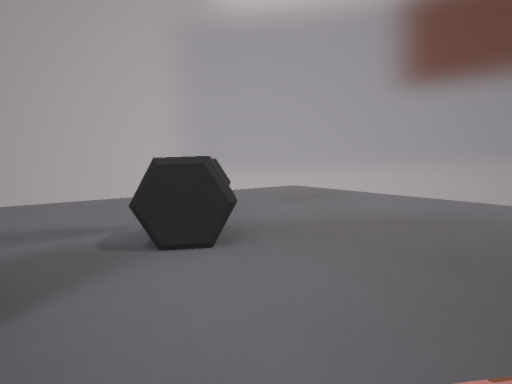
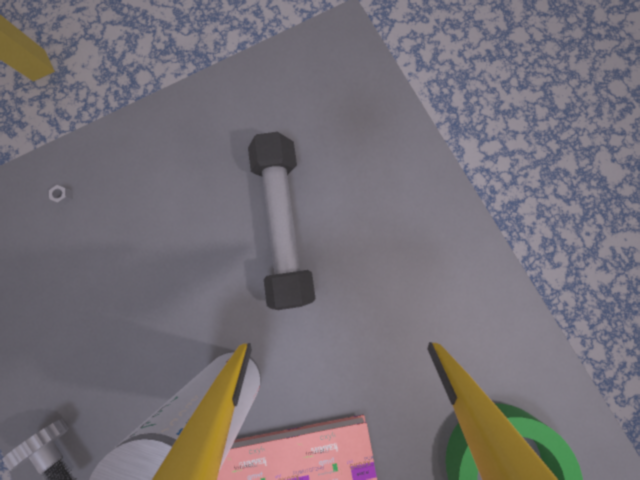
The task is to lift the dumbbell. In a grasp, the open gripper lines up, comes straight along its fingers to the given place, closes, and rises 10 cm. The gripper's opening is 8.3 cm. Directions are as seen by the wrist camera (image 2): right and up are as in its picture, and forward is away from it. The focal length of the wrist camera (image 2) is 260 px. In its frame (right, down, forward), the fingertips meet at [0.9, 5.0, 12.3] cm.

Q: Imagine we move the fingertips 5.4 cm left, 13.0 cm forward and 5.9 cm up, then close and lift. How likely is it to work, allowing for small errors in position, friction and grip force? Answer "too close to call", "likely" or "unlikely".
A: likely

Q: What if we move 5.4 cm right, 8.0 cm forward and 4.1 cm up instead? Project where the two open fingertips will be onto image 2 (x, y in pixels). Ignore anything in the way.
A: [348, 251] and [455, 251]

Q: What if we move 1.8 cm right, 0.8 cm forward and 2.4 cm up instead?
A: [292, 291] and [458, 291]

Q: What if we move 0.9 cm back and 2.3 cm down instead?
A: [246, 406] and [435, 405]
